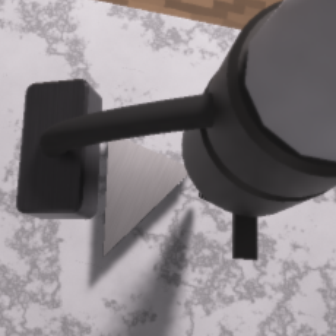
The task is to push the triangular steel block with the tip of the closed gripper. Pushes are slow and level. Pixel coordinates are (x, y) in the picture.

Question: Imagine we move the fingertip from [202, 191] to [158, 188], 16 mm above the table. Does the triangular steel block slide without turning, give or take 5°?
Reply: No.
